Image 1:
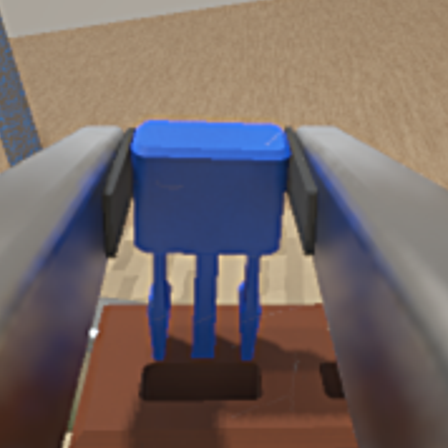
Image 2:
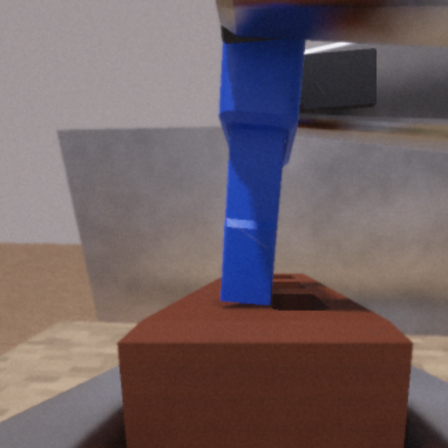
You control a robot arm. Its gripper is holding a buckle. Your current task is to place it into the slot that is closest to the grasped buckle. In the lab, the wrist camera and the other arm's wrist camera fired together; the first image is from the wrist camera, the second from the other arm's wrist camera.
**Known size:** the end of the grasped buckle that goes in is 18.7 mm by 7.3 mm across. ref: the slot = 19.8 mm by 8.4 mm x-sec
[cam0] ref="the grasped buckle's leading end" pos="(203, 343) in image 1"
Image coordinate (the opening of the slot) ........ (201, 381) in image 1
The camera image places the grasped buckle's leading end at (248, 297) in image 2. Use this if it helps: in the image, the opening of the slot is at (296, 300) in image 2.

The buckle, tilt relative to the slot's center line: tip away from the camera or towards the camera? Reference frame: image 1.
Away

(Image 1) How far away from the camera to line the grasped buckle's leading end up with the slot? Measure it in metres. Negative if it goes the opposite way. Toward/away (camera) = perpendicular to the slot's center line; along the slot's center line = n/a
-0.008

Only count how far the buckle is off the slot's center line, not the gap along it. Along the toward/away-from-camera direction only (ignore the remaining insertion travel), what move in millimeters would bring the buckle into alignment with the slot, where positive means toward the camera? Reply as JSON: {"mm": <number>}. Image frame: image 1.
{"mm": 8}

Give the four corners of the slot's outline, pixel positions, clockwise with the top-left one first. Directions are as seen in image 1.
(142, 363), (259, 362), (263, 400), (137, 401)

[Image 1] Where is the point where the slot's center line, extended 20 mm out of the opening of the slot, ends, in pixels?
(202, 279)

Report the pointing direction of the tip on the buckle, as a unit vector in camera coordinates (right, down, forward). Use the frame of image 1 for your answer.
[-0.06, 0.90, 0.44]

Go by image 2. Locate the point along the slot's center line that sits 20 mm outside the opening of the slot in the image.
(298, 172)

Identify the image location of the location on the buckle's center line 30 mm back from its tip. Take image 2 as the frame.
(262, 98)

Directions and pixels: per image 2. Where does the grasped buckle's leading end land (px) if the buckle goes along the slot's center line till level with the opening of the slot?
(248, 300)

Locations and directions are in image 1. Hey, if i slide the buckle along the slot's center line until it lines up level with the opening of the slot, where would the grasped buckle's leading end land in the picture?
(202, 346)

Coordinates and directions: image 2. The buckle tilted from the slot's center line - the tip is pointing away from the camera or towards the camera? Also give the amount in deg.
Towards, 1 degree
